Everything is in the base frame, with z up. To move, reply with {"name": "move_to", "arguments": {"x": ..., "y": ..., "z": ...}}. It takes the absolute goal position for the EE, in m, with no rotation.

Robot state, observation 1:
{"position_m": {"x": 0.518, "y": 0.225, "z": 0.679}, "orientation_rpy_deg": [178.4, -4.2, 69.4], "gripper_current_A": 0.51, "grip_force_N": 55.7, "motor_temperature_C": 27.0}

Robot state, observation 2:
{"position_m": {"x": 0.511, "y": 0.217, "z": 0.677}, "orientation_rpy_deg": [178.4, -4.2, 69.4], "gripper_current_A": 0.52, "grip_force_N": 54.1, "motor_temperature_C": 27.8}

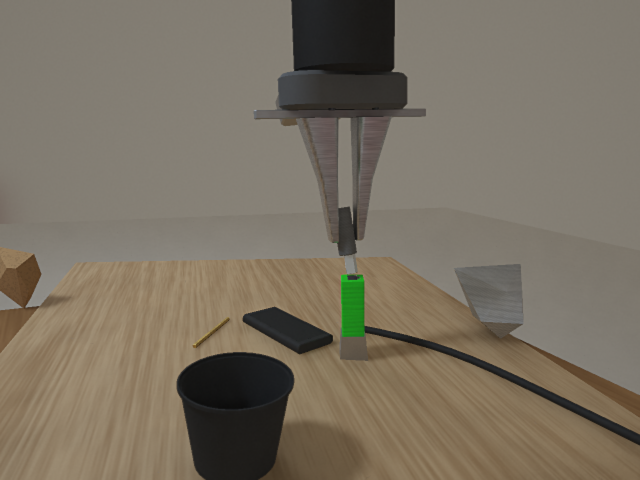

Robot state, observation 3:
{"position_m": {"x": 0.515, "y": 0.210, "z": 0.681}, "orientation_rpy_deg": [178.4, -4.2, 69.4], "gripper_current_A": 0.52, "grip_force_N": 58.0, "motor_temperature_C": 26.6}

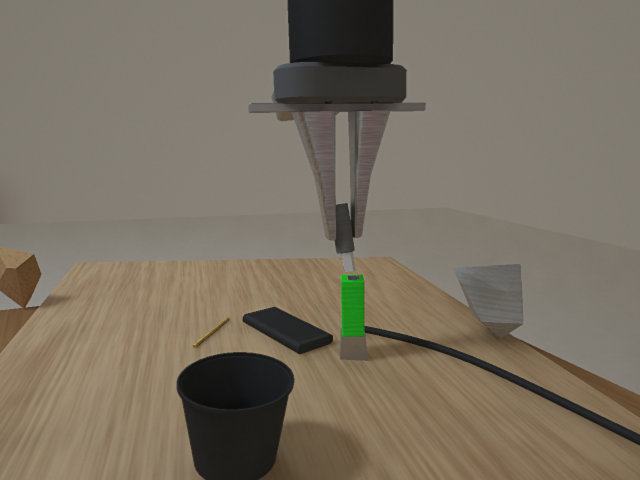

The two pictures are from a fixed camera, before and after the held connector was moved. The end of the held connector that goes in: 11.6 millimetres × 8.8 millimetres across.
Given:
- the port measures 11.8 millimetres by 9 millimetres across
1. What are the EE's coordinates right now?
{"x": 0.515, "y": 0.210, "z": 0.681}
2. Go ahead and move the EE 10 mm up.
{"name": "move_to", "arguments": {"x": 0.515, "y": 0.210, "z": 0.691}}
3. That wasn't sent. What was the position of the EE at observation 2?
{"x": 0.511, "y": 0.217, "z": 0.677}
